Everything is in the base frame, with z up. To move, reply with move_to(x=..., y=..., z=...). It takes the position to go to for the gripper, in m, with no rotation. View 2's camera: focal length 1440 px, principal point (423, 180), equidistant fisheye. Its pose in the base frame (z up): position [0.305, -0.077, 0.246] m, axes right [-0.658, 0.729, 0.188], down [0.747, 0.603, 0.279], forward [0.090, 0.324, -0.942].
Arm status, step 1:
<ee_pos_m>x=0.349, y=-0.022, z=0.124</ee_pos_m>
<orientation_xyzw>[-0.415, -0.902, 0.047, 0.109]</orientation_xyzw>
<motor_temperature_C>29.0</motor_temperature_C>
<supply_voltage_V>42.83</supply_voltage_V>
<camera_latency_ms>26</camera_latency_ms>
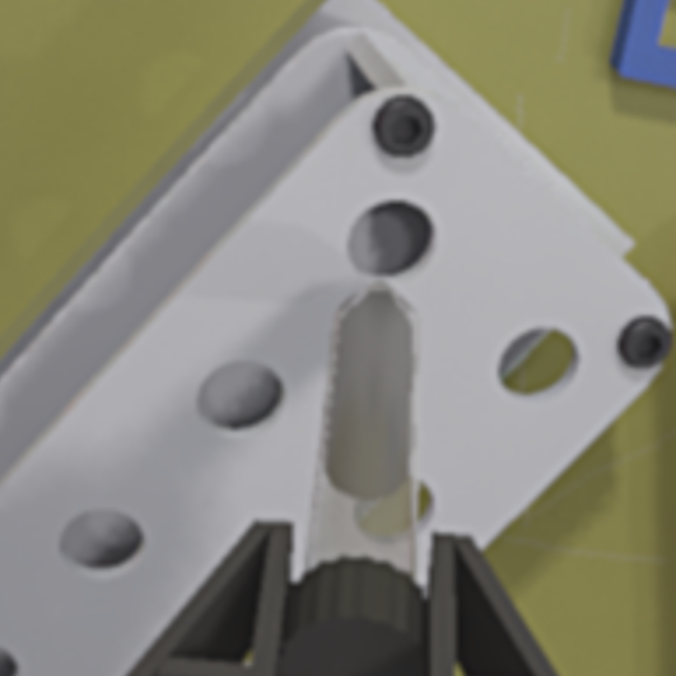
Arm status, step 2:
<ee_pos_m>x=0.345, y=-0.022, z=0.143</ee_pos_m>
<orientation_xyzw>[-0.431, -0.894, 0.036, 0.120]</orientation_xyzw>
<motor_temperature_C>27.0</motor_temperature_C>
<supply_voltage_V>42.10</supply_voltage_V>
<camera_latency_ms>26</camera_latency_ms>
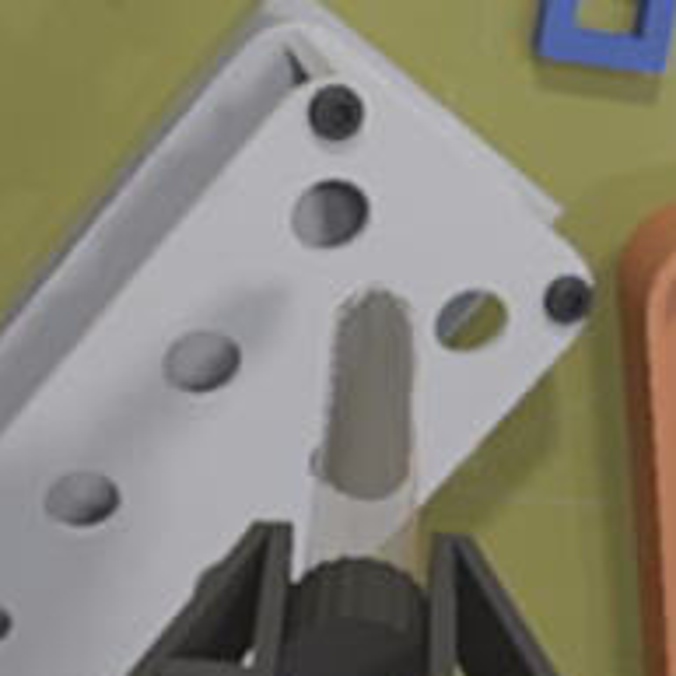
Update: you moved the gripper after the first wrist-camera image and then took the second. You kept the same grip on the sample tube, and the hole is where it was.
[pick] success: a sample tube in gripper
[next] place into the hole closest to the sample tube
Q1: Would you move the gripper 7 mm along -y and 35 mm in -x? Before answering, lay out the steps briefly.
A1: Now at x=0.345, y=-0.022, z=0.143
Move by x=-0.035, y=-0.007, z=0.000
x: 0.345 - 0.035 = 0.310
y: -0.022 - 0.007 = -0.029
z: 0.143 + 0.000 = 0.143
So: move_to(x=0.310, y=-0.029, z=0.143)
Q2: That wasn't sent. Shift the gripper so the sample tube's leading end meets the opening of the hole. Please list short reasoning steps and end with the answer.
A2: Now at x=0.345, y=-0.022, z=0.143
Move by x=0.001, y=-0.003, z=-0.022
x: 0.345 + 0.001 = 0.346
y: -0.022 - 0.003 = -0.025
z: 0.143 - 0.022 = 0.121
So: move_to(x=0.346, y=-0.025, z=0.121)
